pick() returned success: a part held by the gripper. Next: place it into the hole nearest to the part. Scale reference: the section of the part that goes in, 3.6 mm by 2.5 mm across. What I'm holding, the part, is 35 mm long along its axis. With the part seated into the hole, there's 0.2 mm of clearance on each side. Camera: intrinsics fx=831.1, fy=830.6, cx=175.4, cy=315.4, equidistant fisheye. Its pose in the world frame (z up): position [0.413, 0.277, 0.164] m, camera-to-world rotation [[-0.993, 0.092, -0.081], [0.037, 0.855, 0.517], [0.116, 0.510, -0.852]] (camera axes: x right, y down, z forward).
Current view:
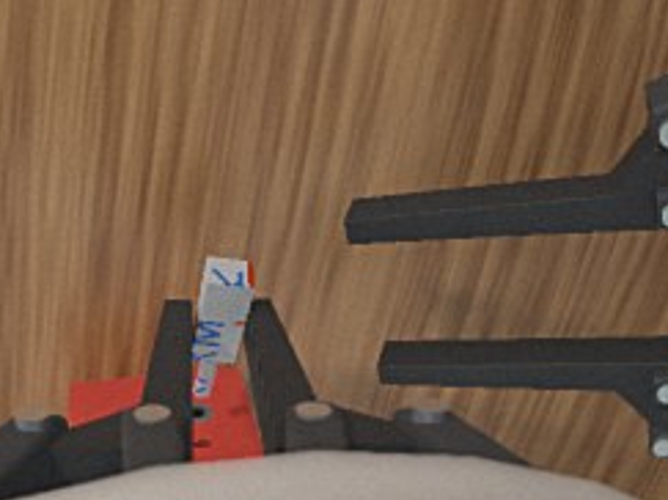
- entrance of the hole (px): (203, 443)
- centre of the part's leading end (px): (201, 393)
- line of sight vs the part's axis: 41 degrees
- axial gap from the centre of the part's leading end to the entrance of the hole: 11.0 mm
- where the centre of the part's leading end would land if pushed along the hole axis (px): (202, 433)

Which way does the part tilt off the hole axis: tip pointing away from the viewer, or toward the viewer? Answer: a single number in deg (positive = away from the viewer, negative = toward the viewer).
14

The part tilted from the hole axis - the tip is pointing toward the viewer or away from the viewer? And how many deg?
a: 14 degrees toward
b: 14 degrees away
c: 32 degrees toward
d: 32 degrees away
b

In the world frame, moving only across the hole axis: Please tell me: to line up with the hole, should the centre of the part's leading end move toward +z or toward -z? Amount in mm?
3.1 mm +z

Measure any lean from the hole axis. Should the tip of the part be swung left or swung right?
It should be swung right.

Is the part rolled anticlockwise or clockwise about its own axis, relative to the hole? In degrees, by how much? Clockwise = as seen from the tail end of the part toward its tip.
Hard to tell from this view: probably between 59 degrees clockwise and 0 degrees. A closer look or another angle would help.

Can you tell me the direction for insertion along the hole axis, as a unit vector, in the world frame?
[0.00, 1.00, 0.00]

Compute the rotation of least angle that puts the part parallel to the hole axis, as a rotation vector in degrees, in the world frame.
[15, 0, 8]

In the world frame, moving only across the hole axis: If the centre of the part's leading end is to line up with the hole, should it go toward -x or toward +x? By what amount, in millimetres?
0.2 mm +x

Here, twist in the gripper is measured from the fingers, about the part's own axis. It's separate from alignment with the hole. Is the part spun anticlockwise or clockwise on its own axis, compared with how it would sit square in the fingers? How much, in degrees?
Hard to tell from this view: probably between 28 degrees clockwise and 31 degrees anticlockwise. I'd look again from closer, or from another side.
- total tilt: 17 degrees
